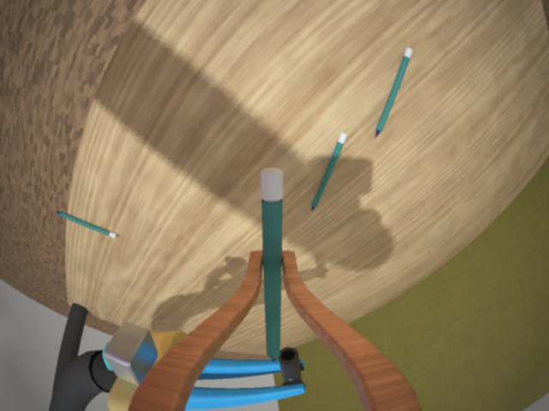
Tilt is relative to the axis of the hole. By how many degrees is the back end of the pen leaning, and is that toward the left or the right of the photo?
7.3°, toward the right.

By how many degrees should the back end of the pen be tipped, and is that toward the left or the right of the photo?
7.3°, toward the left.

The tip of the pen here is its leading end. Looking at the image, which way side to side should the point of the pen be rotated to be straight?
Right

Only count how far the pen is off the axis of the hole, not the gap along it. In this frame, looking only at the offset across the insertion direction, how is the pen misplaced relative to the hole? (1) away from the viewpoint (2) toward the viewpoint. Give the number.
2

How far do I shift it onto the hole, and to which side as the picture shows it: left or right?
9.8 mm to the right
